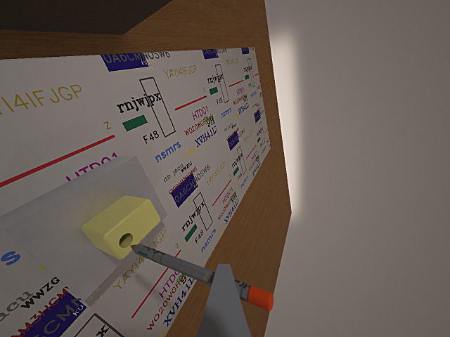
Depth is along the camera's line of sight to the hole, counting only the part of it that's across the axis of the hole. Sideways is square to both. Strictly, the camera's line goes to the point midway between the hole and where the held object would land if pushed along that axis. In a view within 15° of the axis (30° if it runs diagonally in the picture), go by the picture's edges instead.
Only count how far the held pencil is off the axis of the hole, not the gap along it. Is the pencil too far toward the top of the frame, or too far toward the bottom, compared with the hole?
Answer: Too far toward the bottom
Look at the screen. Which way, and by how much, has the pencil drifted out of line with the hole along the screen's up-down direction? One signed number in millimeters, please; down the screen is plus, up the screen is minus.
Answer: +3 mm
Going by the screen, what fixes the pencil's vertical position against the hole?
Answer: Bring it higher
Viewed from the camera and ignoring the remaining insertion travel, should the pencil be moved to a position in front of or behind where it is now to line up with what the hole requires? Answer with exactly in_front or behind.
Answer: behind
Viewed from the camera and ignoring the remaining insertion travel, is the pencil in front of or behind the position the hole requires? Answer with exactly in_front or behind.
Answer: in_front
